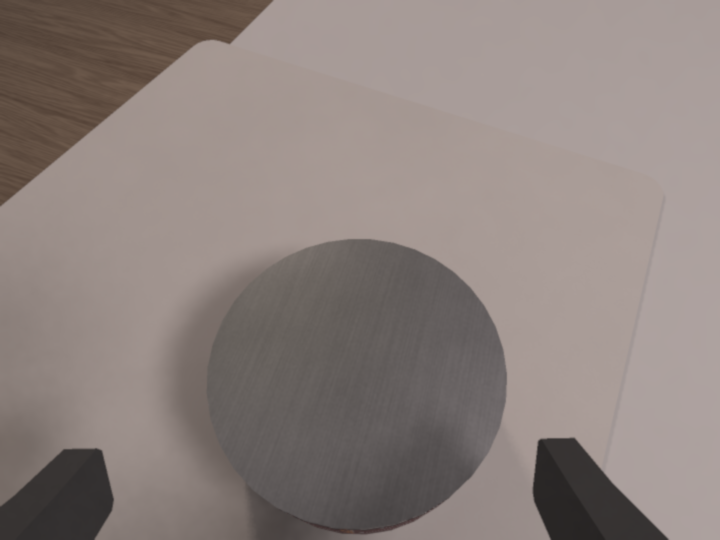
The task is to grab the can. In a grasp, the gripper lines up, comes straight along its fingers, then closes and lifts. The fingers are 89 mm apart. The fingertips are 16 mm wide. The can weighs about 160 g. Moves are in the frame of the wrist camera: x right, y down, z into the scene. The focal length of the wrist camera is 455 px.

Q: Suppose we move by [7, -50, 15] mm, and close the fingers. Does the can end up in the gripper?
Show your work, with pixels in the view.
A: Open fingertips: [173, 241] and [541, 231]
Their height above the table: 70 mm
Way in: clear.
Between the pads: nothing. They close 38 mm to the side of it.
Answer: No

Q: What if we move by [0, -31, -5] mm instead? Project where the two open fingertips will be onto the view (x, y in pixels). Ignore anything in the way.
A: [93, 329] and [545, 319]

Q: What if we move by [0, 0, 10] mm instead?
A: [131, 456] and [518, 448]
